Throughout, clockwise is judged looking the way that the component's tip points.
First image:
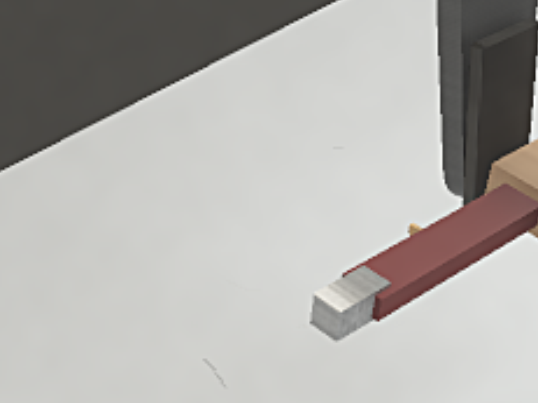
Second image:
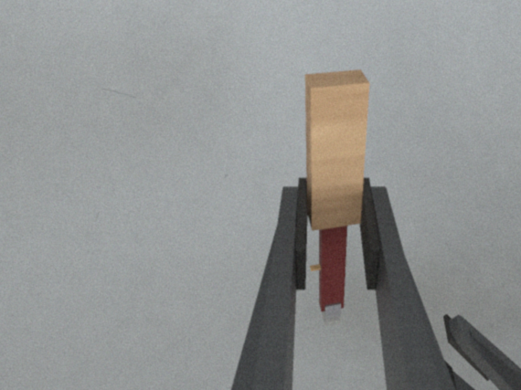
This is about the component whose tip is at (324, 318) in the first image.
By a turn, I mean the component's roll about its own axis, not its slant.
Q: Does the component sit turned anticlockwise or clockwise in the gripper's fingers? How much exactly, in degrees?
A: Anticlockwise, 11.4°
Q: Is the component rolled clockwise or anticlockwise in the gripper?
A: Anticlockwise
